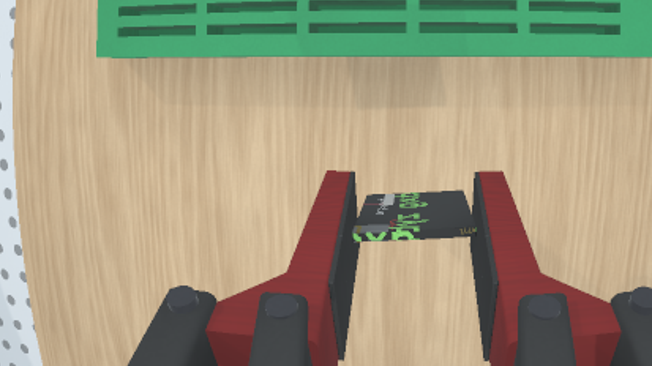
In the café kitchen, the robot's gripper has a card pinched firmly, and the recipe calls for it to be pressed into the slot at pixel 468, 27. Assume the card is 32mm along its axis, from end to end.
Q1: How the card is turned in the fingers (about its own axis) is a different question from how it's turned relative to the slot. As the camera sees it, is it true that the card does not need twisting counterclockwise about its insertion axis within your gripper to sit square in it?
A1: Yes

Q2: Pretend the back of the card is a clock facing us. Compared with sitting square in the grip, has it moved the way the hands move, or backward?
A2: It has moved backward, 3°.

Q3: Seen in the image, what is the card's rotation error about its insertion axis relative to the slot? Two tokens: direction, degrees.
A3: anticlockwise 3

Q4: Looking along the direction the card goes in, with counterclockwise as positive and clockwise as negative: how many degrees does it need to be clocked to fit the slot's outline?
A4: -3°

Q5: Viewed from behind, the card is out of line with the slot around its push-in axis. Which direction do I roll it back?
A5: Clockwise

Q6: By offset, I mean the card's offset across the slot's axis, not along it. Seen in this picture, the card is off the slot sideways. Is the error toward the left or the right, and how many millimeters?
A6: Toward the left, 13 mm

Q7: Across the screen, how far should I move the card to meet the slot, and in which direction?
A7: 13 mm to the right

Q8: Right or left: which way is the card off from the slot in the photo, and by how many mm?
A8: Left, 13 mm

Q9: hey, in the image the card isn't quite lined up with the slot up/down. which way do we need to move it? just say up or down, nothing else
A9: up

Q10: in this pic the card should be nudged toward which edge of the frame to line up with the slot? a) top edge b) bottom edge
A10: a

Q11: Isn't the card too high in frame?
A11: No
